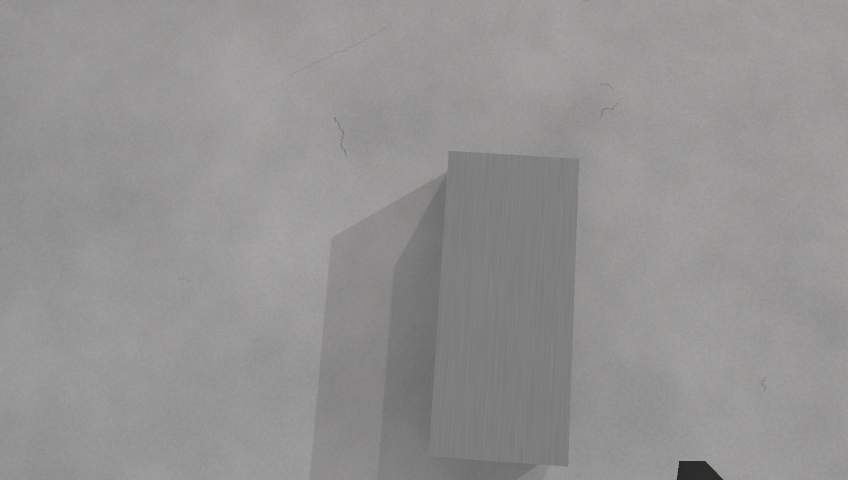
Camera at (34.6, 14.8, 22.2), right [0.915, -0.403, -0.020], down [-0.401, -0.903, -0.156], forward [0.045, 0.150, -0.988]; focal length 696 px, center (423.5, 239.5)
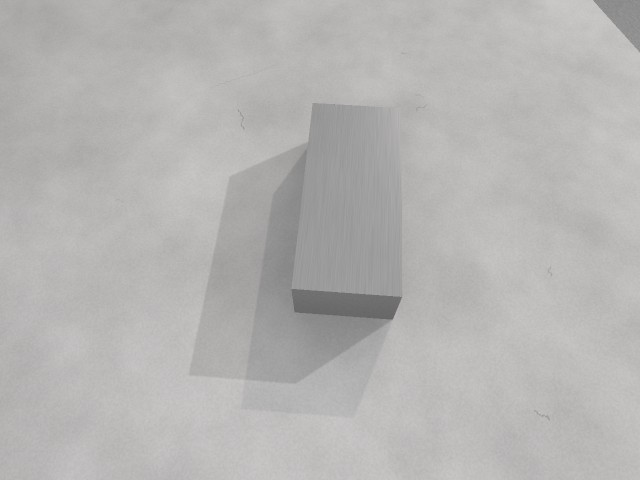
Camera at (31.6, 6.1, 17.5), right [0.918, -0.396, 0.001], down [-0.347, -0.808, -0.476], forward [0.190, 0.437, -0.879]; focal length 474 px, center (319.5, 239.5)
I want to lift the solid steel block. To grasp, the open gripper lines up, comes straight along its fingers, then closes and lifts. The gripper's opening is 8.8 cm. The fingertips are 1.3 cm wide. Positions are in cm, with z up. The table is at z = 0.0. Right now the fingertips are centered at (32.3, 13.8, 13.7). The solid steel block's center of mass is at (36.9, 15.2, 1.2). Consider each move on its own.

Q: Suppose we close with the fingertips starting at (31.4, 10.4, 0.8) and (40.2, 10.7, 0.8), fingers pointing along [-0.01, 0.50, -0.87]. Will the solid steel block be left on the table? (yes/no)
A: yes

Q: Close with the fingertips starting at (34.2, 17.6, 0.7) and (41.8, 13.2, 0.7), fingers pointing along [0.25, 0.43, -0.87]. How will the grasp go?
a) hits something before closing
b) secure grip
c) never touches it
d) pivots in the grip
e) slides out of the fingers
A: b

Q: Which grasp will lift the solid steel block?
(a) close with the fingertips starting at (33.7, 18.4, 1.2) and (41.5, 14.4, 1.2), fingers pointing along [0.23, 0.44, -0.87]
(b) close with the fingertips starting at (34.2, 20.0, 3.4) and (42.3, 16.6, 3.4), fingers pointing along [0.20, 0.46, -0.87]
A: (a)

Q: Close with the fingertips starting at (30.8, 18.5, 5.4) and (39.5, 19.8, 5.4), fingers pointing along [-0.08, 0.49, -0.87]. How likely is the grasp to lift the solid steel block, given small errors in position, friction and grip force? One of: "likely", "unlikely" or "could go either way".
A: unlikely

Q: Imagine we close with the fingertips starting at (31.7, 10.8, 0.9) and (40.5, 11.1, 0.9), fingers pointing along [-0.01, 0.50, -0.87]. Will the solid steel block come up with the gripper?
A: No

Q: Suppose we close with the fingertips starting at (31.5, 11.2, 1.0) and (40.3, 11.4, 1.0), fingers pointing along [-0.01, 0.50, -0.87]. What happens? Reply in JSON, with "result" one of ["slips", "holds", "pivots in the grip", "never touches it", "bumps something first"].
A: {"result": "slips"}

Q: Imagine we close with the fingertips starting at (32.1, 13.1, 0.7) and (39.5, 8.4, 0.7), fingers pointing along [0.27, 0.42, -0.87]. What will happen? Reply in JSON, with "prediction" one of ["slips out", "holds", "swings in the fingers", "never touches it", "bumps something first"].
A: {"prediction": "slips out"}

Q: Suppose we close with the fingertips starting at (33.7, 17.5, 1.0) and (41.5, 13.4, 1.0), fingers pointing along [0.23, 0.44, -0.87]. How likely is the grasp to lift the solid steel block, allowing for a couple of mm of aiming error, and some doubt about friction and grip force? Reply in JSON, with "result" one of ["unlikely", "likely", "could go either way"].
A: {"result": "likely"}

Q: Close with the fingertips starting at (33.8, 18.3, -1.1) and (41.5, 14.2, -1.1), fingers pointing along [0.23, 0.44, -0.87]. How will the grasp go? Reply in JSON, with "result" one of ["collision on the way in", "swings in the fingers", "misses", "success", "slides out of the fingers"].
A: {"result": "collision on the way in"}

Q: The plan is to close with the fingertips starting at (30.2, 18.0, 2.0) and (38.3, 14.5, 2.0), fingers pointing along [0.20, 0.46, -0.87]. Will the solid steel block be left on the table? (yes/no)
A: yes
